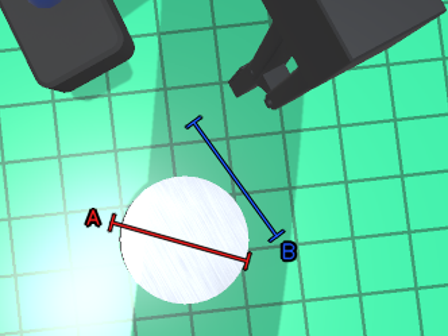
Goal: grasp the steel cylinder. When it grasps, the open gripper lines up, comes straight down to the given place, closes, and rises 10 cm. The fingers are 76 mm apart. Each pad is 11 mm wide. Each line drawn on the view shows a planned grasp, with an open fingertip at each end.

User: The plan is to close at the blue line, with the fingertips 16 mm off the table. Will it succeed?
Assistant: No.
